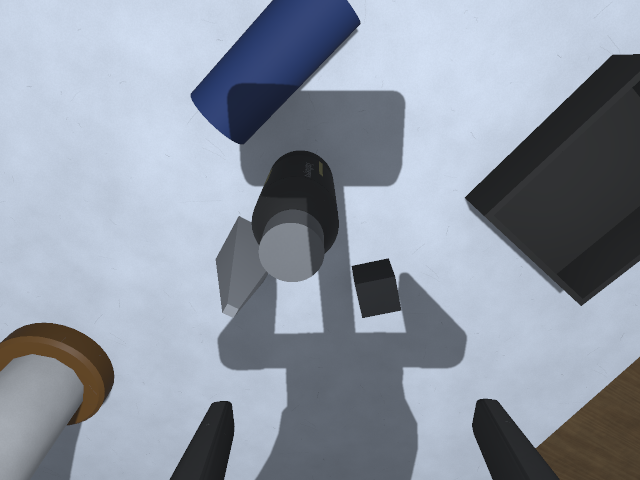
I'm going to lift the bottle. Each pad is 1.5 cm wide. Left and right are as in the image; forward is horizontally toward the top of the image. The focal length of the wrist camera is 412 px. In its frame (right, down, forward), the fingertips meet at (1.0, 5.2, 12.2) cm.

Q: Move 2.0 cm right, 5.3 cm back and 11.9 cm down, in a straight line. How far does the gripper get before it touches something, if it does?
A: All the way
